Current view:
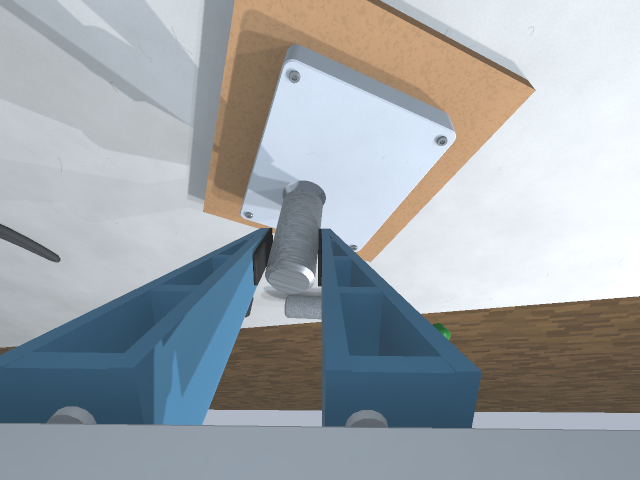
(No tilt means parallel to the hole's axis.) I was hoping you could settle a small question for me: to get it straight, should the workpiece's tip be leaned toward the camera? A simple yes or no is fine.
Yes
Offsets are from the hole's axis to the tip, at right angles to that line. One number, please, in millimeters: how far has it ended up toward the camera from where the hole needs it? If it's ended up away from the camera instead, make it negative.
-3 mm
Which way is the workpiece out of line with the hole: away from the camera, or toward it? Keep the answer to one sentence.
It is out of line away from the camera.
